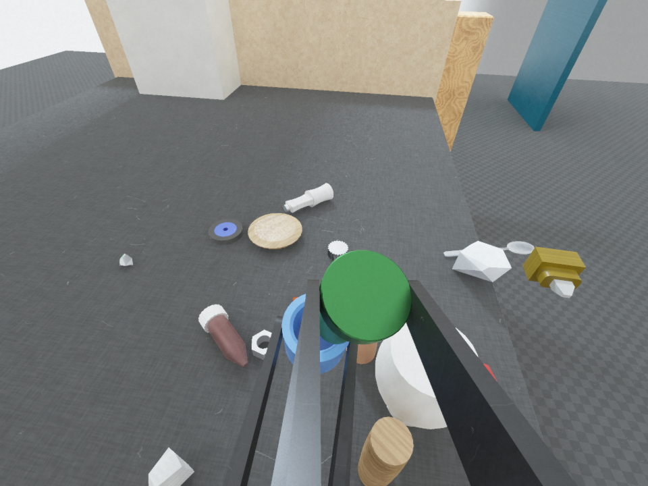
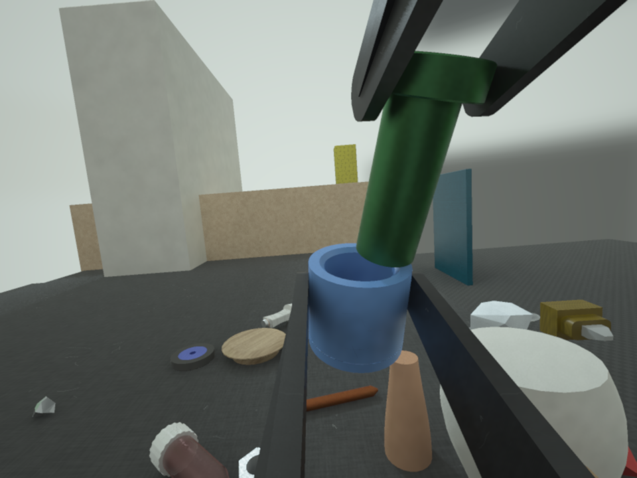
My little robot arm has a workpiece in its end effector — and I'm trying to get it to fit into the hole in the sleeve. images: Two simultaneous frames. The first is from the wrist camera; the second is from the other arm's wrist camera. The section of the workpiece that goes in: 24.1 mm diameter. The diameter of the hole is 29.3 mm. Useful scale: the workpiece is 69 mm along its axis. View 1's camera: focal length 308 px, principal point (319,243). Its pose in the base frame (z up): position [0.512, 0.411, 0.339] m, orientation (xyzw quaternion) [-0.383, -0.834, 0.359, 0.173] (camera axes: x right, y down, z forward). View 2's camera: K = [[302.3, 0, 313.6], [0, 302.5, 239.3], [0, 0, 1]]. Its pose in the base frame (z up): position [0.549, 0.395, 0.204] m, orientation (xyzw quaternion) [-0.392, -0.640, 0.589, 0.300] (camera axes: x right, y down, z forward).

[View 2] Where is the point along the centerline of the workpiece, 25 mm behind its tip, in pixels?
(398,194)
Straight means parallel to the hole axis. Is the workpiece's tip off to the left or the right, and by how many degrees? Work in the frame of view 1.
The left, 6°
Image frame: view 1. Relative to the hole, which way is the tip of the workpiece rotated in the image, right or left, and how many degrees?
Left, 6 degrees
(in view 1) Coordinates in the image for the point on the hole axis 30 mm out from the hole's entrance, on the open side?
(319,306)
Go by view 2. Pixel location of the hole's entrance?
(359,261)
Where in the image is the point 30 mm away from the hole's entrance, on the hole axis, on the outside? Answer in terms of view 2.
(363,190)
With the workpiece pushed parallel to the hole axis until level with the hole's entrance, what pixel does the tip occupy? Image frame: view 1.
(335,325)
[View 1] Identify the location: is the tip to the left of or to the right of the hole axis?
right
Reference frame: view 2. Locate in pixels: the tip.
(384,251)
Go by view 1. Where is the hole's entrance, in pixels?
(317,324)
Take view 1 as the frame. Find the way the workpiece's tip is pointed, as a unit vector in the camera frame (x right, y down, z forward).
[-0.12, 0.40, 0.91]
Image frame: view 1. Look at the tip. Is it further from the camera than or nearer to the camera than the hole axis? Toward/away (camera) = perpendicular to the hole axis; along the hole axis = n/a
further
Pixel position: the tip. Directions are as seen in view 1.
(336,322)
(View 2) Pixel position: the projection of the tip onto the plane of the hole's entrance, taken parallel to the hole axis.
(383,259)
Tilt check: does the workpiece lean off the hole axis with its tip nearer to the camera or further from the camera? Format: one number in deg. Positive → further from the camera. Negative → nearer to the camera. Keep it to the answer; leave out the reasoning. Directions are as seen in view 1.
8
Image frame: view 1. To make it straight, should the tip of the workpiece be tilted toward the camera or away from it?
The tip should be tilted 8° toward the camera.
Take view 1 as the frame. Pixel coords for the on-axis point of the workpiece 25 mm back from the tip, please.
(344,314)
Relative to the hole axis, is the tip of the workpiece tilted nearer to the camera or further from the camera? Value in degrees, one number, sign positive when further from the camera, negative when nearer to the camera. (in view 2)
6
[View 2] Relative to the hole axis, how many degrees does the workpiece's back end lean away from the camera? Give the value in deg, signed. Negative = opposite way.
-6
